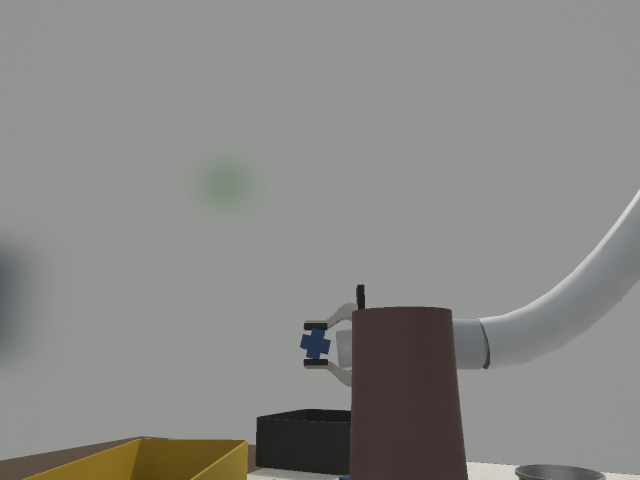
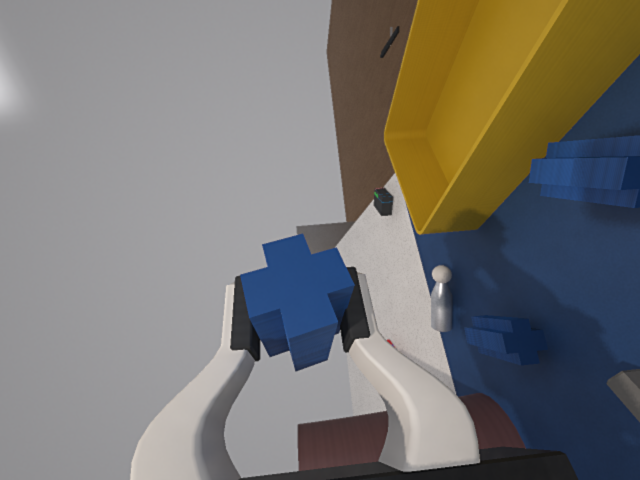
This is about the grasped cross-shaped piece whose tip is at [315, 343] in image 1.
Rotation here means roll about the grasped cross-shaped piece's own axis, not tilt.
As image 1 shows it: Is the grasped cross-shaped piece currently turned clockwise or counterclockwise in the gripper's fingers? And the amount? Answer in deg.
Clockwise, 13°
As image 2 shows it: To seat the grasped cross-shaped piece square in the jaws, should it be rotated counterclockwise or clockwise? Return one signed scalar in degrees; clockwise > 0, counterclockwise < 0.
13
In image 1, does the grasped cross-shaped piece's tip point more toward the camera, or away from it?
Toward
